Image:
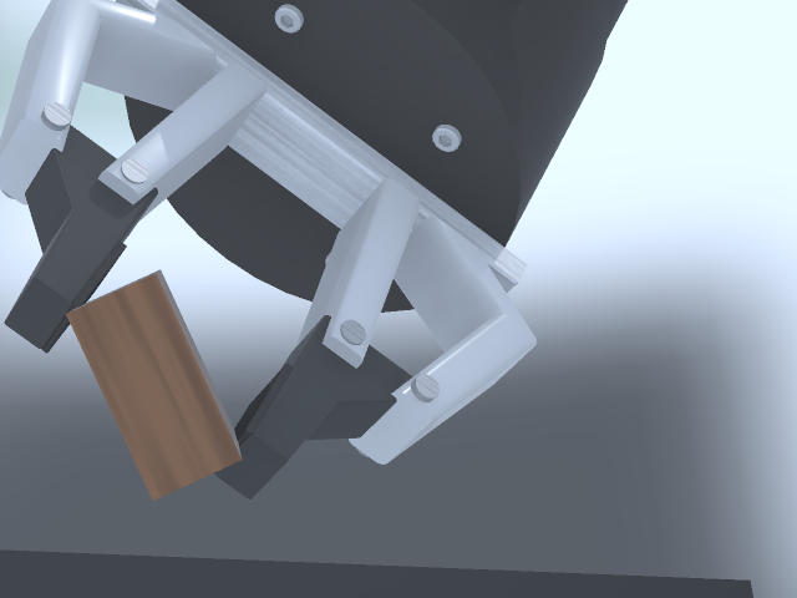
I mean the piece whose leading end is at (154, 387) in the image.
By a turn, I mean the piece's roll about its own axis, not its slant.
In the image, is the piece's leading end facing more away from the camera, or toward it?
Toward
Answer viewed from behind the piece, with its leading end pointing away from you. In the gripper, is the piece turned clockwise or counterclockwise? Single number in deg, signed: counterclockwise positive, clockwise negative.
29
